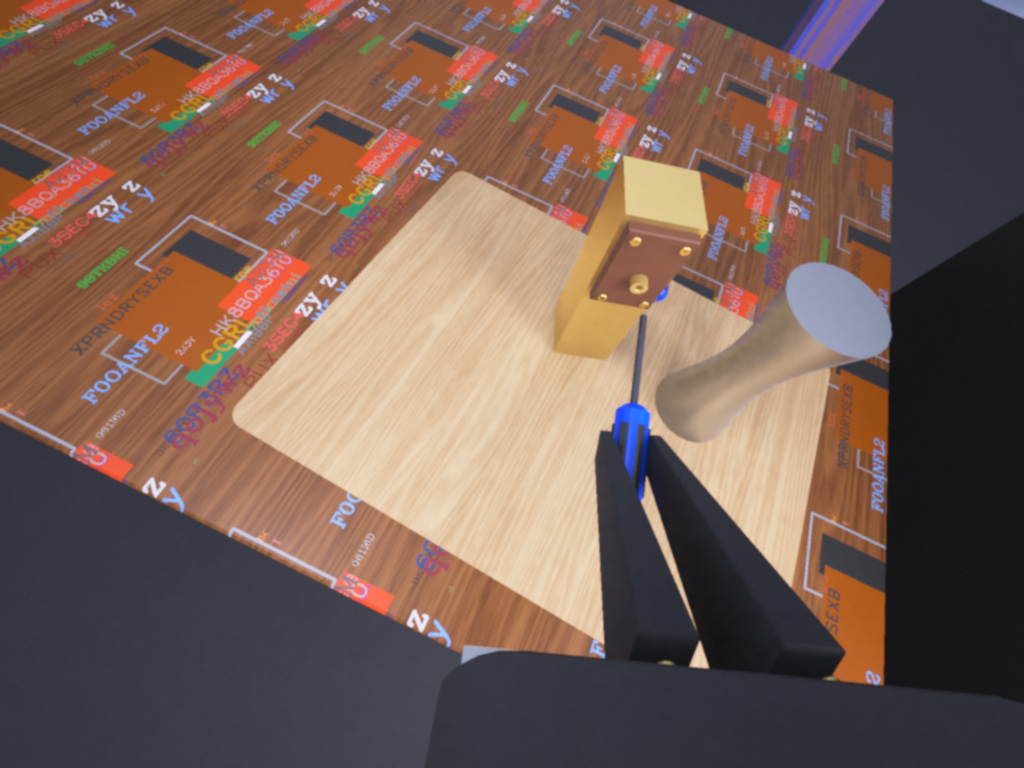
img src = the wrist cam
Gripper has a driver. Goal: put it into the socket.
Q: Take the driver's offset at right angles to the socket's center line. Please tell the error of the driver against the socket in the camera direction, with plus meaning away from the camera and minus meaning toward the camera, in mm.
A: -2.8 mm

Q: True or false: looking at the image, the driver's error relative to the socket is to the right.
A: True

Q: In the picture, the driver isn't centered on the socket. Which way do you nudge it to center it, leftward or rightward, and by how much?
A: Leftward, 1.6 mm

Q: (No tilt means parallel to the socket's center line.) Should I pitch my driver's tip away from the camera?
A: Yes.

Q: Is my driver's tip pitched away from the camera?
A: No.

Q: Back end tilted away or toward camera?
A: away

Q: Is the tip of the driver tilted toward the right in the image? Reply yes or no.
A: yes

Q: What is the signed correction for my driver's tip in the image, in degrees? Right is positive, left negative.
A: -8°
